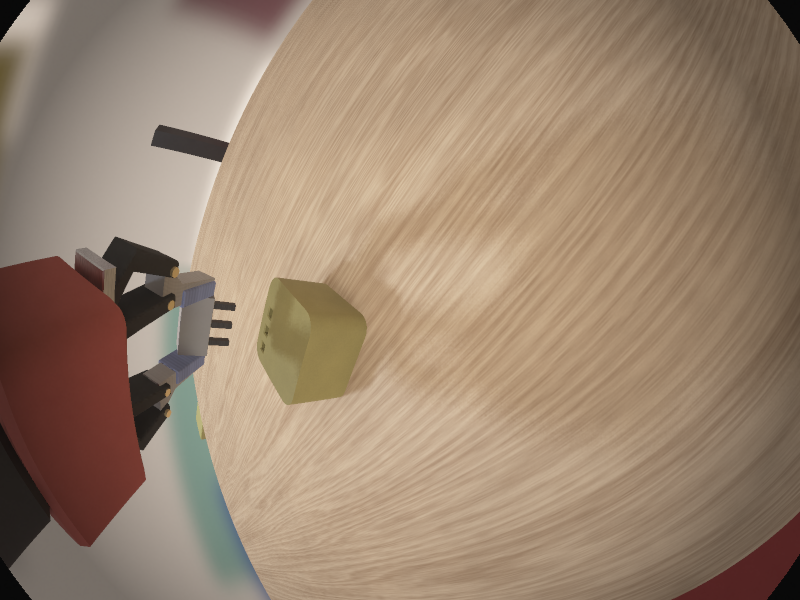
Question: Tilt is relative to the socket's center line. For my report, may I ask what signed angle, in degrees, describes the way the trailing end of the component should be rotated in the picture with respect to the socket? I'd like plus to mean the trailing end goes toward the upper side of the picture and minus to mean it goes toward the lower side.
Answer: -2°
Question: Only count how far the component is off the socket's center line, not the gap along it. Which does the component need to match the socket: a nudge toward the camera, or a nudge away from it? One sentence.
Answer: It needs a nudge toward the camera.
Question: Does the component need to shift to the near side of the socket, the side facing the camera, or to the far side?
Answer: near
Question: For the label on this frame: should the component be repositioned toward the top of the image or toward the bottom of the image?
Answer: Bottom
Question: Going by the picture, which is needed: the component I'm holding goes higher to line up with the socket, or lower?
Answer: lower
